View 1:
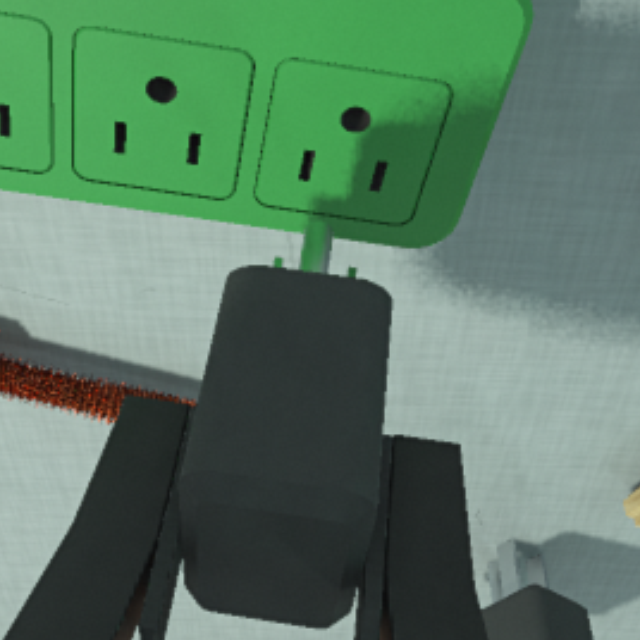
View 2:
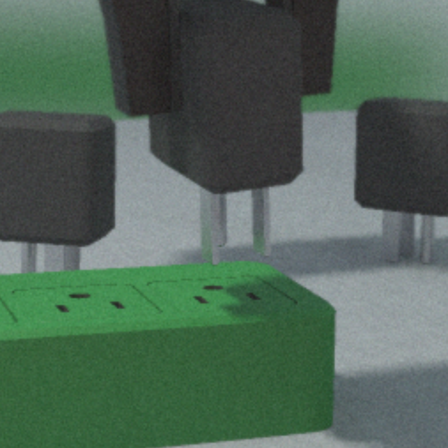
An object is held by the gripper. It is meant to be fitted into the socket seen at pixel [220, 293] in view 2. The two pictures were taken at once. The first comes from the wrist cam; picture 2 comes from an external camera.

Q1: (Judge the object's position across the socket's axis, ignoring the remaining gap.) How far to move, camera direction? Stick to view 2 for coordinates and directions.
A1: 14 mm away from the camera.

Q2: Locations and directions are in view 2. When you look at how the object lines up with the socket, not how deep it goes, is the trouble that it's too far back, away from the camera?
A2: No

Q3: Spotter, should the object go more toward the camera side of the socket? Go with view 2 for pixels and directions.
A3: No

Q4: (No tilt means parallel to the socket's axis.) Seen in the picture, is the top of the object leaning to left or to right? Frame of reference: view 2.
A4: left

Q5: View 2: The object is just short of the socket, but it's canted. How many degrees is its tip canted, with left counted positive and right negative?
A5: -3°

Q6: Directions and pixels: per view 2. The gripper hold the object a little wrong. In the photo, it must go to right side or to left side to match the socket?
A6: Left side

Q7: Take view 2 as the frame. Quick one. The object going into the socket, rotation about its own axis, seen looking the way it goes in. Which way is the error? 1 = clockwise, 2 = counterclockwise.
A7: 2

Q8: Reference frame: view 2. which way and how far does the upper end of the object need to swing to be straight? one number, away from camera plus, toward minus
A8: +6°

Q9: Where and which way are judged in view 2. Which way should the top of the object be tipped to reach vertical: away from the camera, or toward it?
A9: away

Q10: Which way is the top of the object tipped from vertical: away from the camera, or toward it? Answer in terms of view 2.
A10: toward
